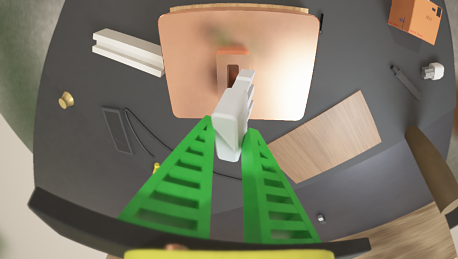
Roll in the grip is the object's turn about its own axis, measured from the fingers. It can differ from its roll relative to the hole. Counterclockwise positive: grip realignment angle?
-25°

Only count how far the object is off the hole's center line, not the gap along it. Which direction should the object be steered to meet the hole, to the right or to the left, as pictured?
It should be steered to the left.

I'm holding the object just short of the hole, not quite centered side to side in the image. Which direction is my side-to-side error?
Rightward.

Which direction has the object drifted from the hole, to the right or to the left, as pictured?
It has drifted to the right.

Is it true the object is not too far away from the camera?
Yes

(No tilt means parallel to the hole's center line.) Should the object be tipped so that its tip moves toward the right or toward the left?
Its tip should move toward the left.

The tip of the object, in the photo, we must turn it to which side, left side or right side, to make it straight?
left

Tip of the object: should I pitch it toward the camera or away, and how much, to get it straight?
Away, 8°

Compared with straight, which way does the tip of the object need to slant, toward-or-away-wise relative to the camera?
Away from the camera
